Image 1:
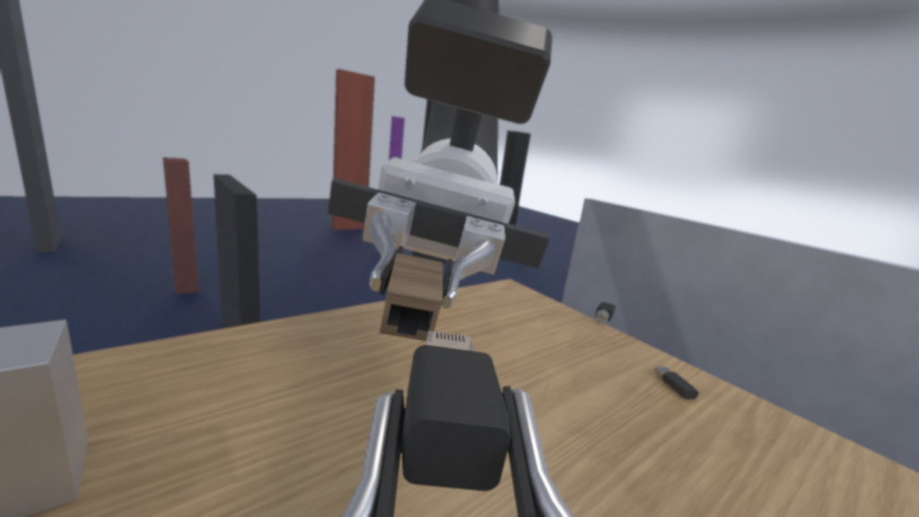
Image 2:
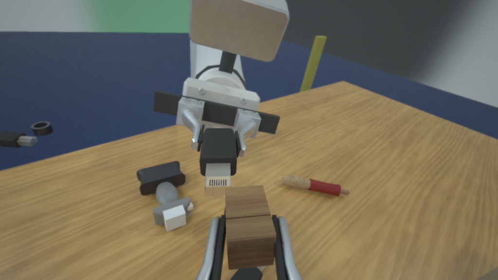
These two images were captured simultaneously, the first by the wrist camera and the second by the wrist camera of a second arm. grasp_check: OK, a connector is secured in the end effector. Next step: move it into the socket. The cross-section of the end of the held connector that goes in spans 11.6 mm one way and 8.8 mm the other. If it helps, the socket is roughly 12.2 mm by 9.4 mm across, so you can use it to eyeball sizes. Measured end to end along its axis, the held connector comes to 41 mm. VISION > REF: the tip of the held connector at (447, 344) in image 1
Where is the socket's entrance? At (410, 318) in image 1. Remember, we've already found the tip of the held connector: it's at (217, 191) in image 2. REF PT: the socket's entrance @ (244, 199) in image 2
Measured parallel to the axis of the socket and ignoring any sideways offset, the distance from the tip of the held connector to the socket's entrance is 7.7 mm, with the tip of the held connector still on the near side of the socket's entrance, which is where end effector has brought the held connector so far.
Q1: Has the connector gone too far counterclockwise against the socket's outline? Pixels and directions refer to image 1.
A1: Yes
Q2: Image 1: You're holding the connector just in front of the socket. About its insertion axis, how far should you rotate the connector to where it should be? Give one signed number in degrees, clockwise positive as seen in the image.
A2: +3.0°
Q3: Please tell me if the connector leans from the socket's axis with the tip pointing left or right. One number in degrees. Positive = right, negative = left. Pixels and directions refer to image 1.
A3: -0.7
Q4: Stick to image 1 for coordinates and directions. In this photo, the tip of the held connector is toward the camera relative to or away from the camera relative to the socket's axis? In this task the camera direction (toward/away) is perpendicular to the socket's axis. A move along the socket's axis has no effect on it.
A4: Away
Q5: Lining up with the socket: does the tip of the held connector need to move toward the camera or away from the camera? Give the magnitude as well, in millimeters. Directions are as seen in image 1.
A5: Toward, 2.7 mm
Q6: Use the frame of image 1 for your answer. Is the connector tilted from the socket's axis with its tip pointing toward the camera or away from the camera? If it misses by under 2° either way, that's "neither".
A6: Away
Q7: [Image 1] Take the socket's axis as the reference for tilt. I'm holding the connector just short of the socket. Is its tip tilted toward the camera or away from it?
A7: Away from the camera.
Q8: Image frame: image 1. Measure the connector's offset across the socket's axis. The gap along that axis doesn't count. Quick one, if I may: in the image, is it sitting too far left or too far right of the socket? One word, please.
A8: right
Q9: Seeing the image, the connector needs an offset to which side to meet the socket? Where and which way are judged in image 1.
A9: The left
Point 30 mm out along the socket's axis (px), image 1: (399, 398)
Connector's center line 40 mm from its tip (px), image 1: (456, 454)
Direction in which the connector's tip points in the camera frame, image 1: [-0.06, -0.25, 0.96]
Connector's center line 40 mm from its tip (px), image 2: (219, 137)
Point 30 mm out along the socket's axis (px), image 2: (238, 161)
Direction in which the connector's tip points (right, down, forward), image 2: [0.10, 0.61, -0.78]
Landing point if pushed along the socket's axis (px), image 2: (217, 203)
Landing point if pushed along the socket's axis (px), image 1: (447, 327)
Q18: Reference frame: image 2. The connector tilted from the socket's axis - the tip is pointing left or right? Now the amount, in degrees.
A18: Left, 1.2°
